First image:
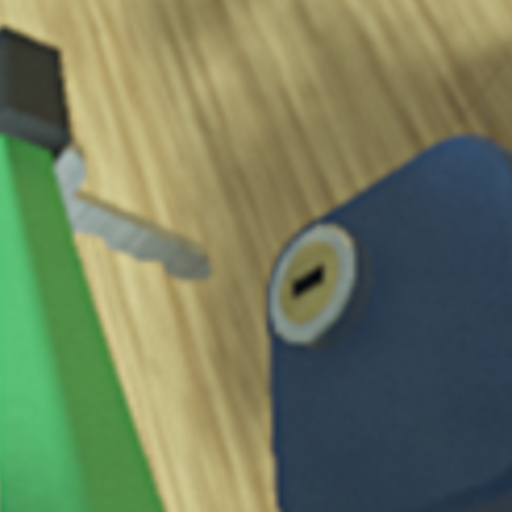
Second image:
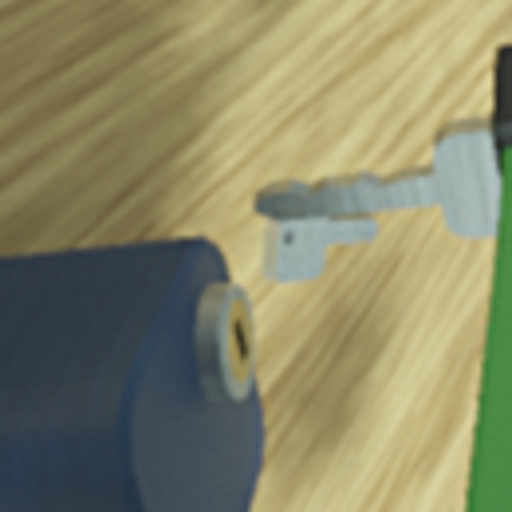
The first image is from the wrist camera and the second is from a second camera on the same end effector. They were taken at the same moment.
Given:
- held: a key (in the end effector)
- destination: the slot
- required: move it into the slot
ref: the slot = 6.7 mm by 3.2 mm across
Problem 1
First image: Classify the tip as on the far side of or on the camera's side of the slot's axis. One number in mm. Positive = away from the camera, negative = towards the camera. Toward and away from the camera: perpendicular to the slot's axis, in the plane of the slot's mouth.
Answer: 19.3
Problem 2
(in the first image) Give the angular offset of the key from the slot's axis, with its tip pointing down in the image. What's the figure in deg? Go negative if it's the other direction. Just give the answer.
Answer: 0
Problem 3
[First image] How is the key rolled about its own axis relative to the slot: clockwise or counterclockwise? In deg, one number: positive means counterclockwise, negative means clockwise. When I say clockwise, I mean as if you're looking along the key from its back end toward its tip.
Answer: 14
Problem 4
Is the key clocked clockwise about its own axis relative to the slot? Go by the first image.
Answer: No
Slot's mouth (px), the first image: (308, 281)
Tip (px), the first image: (207, 270)
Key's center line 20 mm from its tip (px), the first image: (99, 221)
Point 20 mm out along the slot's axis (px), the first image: (192, 228)
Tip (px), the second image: (255, 203)
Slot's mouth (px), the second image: (240, 339)
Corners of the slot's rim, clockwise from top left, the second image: (238, 314), (247, 351), (242, 365), (233, 327)
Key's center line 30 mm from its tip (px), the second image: (456, 181)
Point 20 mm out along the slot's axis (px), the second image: (376, 324)
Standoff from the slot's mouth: 3.9 mm
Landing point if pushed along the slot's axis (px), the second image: (229, 205)
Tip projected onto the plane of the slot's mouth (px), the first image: (227, 279)
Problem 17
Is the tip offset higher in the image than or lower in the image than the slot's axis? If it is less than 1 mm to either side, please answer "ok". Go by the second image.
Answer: Higher
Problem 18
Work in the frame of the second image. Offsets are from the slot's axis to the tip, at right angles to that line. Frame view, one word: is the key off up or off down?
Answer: up
